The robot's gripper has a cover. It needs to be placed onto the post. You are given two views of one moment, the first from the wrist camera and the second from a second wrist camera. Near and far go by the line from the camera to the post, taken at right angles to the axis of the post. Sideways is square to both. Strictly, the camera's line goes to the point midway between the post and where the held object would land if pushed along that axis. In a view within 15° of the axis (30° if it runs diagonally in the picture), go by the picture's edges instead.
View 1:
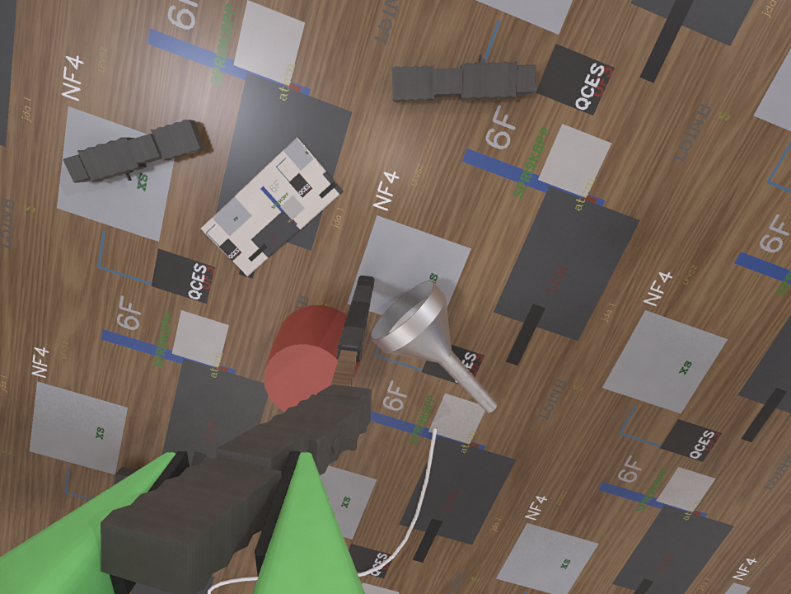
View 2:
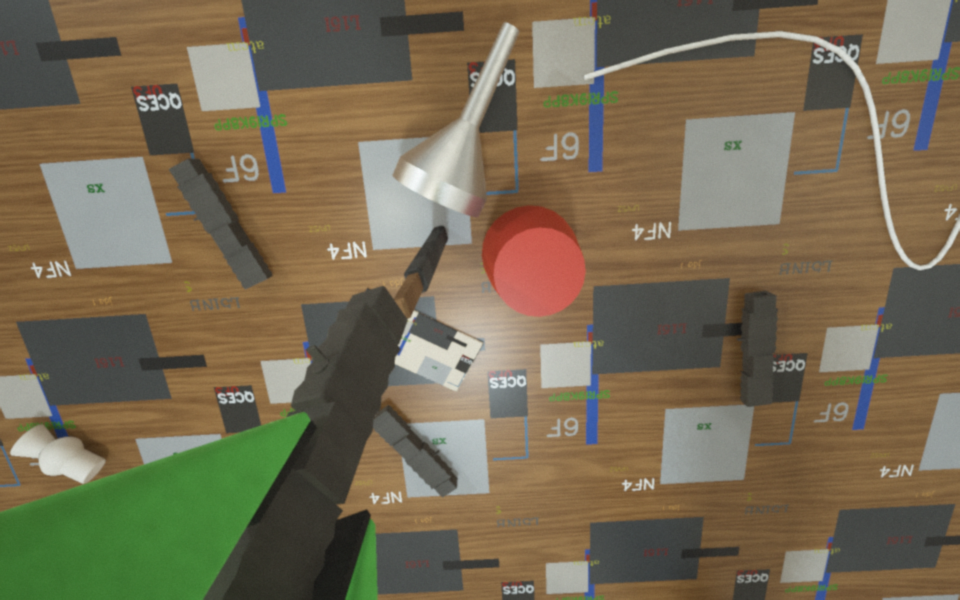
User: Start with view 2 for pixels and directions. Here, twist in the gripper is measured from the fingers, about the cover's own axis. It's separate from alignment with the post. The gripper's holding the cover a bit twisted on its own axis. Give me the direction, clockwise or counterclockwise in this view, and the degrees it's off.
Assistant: Clockwise, 2°
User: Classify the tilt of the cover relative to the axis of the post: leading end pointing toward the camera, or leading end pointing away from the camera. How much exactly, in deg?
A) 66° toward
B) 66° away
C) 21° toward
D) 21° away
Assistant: C
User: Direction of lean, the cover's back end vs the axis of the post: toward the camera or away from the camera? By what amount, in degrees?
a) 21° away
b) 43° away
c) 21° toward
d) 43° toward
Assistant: a
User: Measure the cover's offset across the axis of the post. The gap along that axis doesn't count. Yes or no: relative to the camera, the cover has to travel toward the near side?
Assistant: No
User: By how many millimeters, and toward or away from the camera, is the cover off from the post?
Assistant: 0.8 mm toward the camera.
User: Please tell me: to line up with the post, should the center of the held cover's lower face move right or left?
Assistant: right
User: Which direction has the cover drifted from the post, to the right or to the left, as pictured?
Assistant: It has drifted to the left.
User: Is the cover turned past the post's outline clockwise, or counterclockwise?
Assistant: counterclockwise
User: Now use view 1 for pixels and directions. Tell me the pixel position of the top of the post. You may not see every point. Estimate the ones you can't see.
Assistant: (338, 397)
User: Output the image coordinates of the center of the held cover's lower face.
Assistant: (350, 403)
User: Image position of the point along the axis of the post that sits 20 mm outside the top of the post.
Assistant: (329, 435)
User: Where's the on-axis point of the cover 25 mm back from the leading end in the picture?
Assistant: (311, 433)
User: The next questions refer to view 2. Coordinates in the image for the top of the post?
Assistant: (400, 310)
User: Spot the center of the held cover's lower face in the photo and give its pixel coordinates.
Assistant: (380, 307)
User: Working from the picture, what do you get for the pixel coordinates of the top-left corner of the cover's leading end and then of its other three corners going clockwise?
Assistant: (351, 295), (384, 284), (409, 320), (377, 329)
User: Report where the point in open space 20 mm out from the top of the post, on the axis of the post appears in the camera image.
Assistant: (386, 337)
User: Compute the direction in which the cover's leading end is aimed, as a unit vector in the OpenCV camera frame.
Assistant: [0.11, -0.62, 0.78]
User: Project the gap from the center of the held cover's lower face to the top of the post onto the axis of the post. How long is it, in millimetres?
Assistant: 7.5 mm
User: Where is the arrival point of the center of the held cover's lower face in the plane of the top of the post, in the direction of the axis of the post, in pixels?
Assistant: (386, 299)
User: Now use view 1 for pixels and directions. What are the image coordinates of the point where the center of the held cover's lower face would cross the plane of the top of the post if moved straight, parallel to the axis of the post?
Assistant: (353, 390)
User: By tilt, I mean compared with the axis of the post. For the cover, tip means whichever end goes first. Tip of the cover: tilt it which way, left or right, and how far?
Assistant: 19° to the left
